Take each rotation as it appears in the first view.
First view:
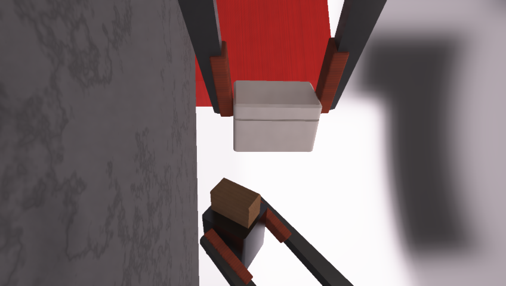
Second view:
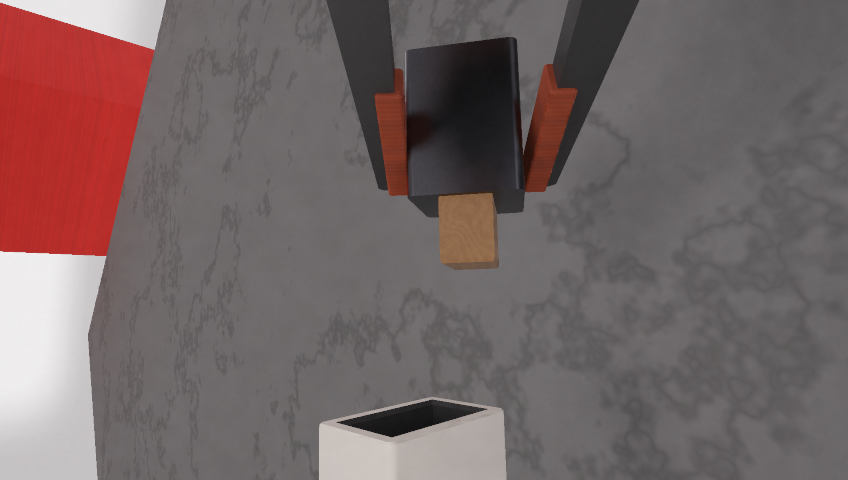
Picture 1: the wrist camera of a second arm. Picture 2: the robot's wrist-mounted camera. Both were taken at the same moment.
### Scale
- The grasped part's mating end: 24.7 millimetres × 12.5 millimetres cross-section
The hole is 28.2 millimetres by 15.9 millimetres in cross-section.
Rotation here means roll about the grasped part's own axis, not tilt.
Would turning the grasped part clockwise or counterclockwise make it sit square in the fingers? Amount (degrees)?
10° clockwise
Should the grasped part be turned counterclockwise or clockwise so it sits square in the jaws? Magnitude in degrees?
10° clockwise
